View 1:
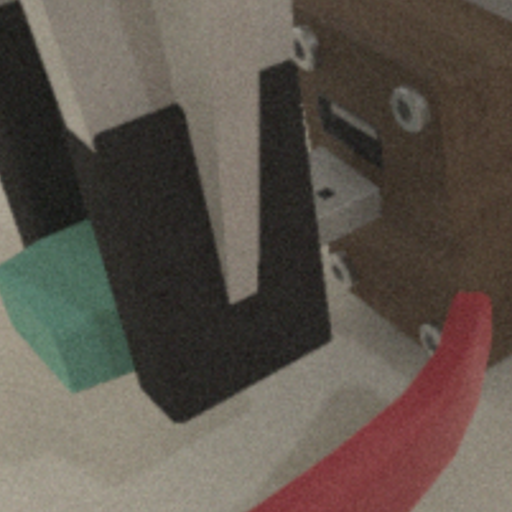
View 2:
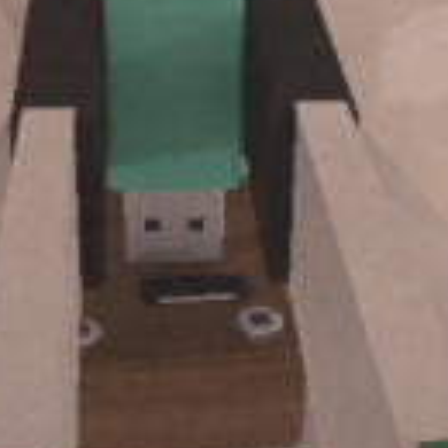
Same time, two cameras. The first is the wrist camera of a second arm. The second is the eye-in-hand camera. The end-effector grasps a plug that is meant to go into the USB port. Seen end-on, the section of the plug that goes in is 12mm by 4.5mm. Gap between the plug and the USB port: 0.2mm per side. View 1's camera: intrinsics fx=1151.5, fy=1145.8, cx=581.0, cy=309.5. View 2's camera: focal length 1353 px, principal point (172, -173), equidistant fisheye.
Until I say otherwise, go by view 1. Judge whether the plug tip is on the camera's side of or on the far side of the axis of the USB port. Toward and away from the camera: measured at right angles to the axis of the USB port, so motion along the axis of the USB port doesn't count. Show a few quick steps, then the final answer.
View 1: tip at (352, 180), USB port at (349, 129)
View 2: tip at (173, 253), USB port at (196, 289)
Let g be the gap along the axis, d the offset away from view 1's camera, and s the offset downward in view 1
s ≈ 5.9 mm
In view 1 it looks 2.3 mm out along the axis: 0.9 g + 0.44 d - 0.01 s = 2.3
In view 2 it looks -3.0 mm across the axis (right is positive): 0.73 d - 0.69 s = -3.0
Solving: g = 1.9 mm, d = 1.5 mm
So: far side
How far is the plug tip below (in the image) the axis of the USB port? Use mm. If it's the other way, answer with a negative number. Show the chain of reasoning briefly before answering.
Tip at (352, 180), USB port at (349, 129)
Gap along the axis ≈ 1.8 mm
Pushed straight in, it lands at (364, 175)
Its miss has a component of 48.2 px down in the image
Scale that way ≈ 8.12 px/mm
Offset = 48.2 / 8.12 = 5.9 mm
So: 5.9
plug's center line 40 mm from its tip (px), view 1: (45, 324)
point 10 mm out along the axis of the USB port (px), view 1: (279, 159)
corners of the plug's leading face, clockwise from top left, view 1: (322, 144), (381, 187), (383, 216), (326, 173)
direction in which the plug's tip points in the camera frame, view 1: [0.71, -0.45, 0.54]
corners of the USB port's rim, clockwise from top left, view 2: (143, 281), (243, 275), (250, 297), (148, 304)
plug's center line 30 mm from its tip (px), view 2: (172, 37)
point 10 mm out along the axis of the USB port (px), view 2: (198, 221)
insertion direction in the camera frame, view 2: [-0.01, 0.97, 0.26]
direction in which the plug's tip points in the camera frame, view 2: [0.00, 0.97, 0.26]
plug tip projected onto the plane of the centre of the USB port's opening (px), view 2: (173, 265)
